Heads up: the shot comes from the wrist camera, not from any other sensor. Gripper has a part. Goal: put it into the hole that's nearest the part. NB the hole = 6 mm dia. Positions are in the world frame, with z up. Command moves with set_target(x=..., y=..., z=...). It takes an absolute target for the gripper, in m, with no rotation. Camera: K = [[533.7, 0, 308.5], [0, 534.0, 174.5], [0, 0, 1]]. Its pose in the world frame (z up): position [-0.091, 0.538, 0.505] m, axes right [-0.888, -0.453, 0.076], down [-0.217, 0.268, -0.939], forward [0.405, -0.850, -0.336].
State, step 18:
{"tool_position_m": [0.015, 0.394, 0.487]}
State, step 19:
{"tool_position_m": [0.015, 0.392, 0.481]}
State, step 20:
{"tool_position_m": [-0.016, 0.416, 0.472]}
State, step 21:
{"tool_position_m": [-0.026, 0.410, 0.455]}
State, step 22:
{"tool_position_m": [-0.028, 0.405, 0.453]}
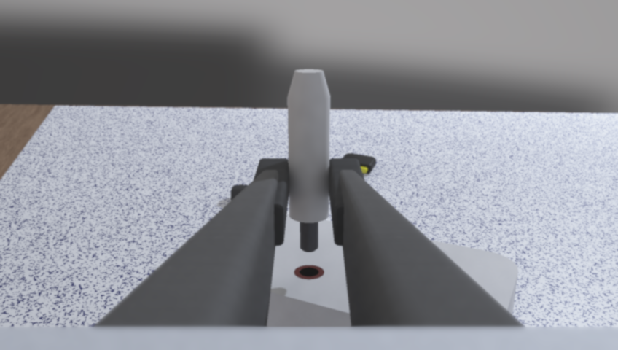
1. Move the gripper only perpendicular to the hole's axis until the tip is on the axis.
set_target(x=-0.028, y=0.404, z=0.453)
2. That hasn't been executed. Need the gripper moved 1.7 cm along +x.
set_target(x=-0.011, y=0.405, z=0.453)
